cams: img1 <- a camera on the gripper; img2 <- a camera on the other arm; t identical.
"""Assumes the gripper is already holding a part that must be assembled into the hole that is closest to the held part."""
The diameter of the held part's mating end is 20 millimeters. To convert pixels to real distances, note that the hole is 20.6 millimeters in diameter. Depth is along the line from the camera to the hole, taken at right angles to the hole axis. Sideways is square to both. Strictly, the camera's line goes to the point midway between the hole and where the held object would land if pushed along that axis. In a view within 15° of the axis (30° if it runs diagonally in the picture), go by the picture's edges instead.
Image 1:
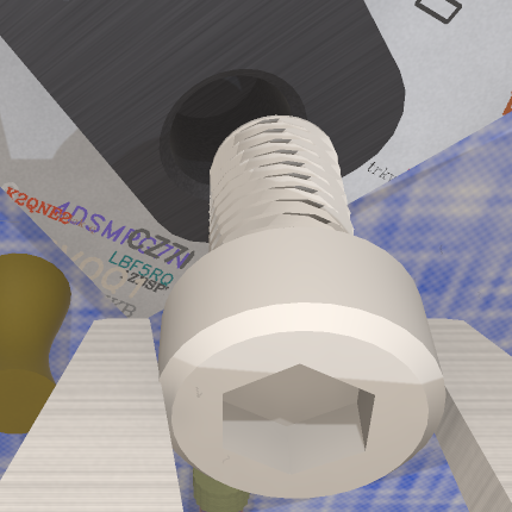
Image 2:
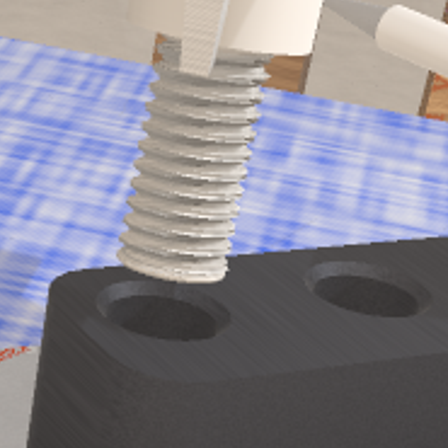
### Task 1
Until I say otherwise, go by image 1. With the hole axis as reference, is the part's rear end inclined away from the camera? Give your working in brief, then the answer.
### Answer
Tip at [272, 169]
50 mm back along its center line: [292, 392]
If it were straight, that would be at [365, 399]
The difference has a component of 23.9 px toward the camera
At about 5.71 px/mm, that's 23.9 / 5.71 = 4.2 mm
Its rear end leans asin(4.2 / 50) = 5° that way, so its tip points away from the camera
So: No

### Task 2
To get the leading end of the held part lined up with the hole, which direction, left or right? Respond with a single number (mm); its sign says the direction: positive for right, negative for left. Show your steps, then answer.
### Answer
Tip at [272, 169], hole at [232, 139]
Gap along the axis ≈ 10.0 mm
Pushed straight in, it lands at [259, 138]
Its miss has a component of 26.1 px right
Scale that way ≈ 6.28 px/mm
Offset = 26.1 / 6.28 = 4.2 mm
So: -4.2

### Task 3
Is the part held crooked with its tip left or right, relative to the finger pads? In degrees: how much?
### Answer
Right, 10°
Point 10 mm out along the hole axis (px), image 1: [243, 170]
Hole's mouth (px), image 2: [163, 309]
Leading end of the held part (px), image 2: [170, 267]
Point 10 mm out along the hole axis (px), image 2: [173, 257]
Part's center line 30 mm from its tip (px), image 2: [206, 92]
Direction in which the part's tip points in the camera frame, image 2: [-0.16, 0.89, 0.43]
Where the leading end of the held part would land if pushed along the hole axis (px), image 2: [160, 320]

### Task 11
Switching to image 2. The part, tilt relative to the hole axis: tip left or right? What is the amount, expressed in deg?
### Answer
Left, 1°

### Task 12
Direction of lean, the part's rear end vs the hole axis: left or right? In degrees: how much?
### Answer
Right, 1°
